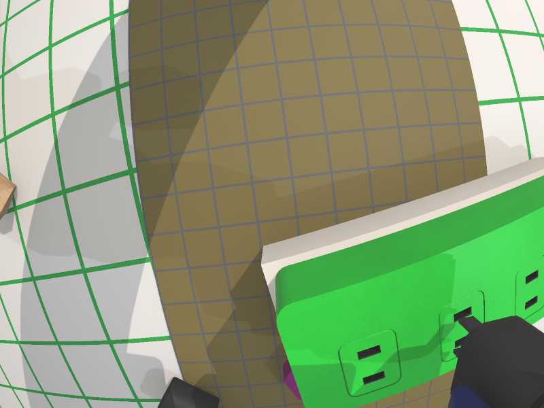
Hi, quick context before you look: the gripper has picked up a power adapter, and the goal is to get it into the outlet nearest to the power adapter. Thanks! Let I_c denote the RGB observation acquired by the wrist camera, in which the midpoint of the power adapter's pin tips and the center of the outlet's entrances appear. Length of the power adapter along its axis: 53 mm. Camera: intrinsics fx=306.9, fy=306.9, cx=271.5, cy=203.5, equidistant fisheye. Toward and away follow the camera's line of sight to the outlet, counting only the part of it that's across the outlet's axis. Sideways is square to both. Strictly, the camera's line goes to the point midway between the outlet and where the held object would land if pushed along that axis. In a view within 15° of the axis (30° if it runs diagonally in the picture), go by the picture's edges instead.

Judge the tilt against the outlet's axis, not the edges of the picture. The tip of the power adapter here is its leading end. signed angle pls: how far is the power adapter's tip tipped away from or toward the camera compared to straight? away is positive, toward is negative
+4°
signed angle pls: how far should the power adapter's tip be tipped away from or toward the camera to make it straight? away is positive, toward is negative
-4°
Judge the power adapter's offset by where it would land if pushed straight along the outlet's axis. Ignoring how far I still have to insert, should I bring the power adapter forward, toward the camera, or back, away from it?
I should bring it back.
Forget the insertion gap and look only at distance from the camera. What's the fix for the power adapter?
Move it away from the camera.
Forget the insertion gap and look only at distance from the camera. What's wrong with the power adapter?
Too close to the camera.
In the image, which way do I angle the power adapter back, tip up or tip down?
Tip down
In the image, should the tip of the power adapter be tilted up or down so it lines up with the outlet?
down
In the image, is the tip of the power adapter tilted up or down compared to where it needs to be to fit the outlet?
up
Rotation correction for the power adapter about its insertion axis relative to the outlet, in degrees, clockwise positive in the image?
-13
